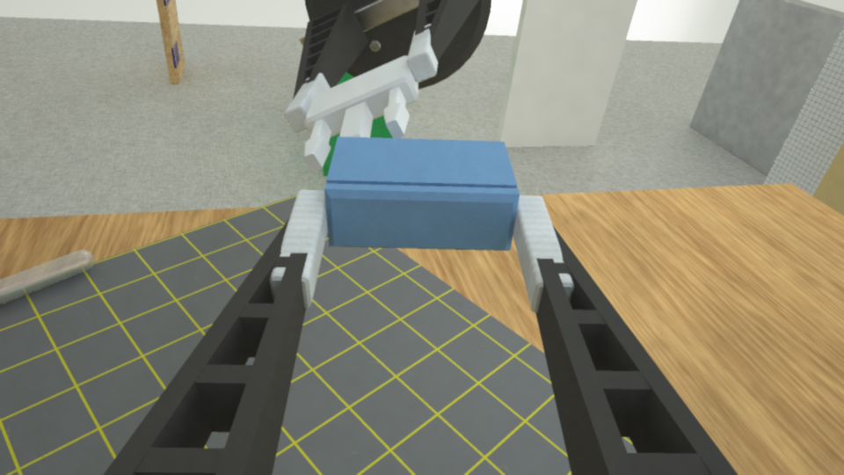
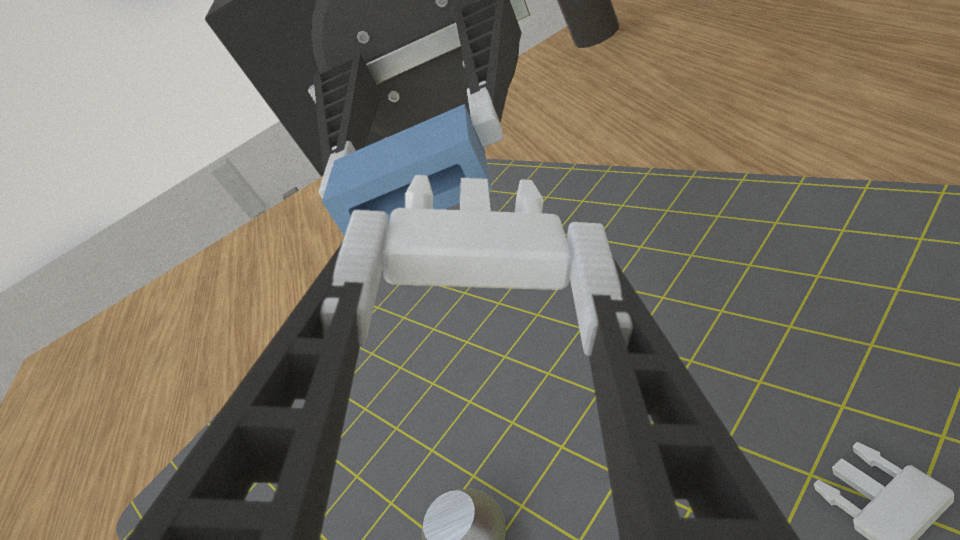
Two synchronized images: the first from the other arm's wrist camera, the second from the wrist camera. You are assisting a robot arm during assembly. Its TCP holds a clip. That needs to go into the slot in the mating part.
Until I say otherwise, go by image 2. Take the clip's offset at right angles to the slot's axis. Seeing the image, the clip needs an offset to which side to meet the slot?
The left
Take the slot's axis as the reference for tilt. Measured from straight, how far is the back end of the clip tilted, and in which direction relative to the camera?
3.0°, toward the camera
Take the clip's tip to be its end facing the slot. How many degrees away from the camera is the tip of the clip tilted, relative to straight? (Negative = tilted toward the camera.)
3.0°
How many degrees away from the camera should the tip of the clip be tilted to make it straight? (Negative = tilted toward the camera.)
-3.0°
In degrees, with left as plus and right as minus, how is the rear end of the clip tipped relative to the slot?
+2.1°
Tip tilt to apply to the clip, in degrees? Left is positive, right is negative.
+2.1°
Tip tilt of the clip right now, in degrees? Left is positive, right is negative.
-2.1°
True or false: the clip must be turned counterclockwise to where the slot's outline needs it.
True
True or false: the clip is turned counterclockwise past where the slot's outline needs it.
False
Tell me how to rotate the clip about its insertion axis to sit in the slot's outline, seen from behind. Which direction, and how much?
Counterclockwise, 26.2 degrees
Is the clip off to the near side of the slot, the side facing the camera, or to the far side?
near
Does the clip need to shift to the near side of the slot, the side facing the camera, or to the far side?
far
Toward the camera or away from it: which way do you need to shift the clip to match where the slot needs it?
Away
